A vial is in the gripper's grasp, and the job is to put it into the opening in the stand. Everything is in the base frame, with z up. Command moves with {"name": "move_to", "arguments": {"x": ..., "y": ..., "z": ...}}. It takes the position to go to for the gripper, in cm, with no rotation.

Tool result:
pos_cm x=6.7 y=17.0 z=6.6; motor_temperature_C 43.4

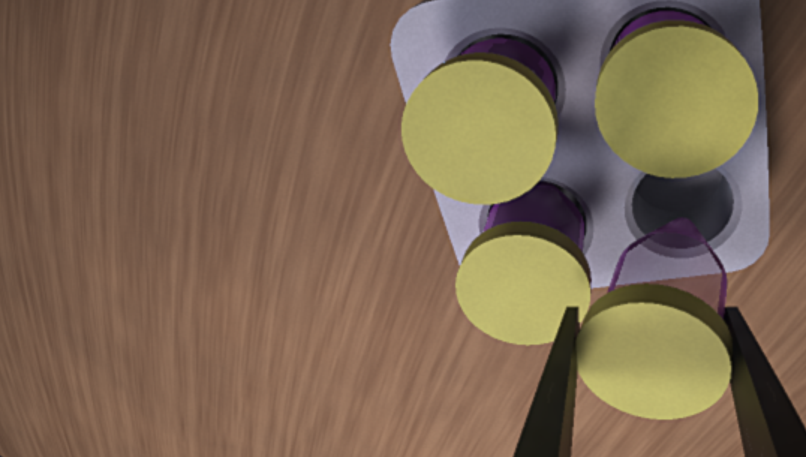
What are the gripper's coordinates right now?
x=6.7 y=17.0 z=6.6

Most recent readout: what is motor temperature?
43.4 C

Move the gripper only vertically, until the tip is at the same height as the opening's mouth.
{"name": "move_to", "arguments": {"x": 6.7, "y": 17.0, "z": 6.3}}
